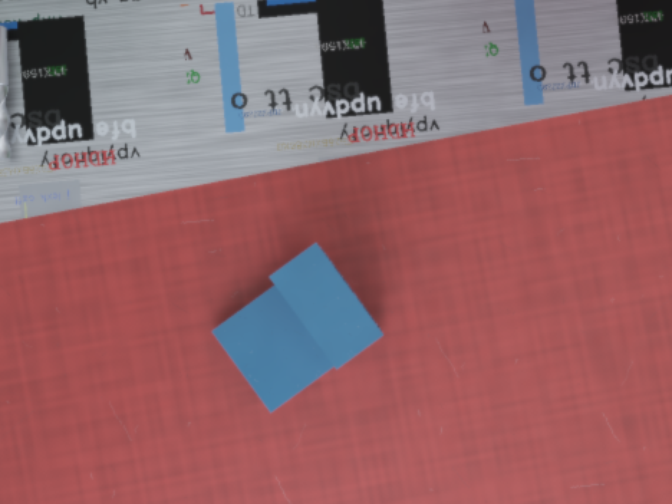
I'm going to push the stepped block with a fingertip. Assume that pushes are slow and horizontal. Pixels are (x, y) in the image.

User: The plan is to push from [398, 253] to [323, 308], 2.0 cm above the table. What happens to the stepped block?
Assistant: It slides along with almost no turn.

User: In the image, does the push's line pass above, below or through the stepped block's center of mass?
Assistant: Through it

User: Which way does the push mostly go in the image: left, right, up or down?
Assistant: left
